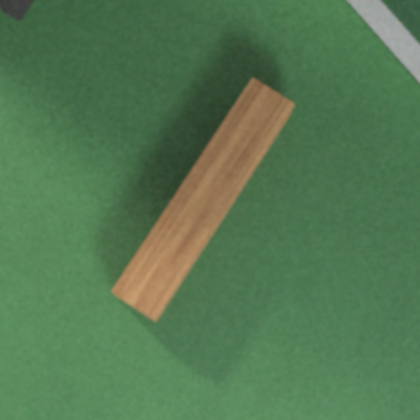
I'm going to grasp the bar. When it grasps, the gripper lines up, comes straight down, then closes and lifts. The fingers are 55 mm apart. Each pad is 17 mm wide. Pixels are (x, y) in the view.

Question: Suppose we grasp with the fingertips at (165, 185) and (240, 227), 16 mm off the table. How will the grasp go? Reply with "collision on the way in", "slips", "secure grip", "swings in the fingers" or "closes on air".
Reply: secure grip
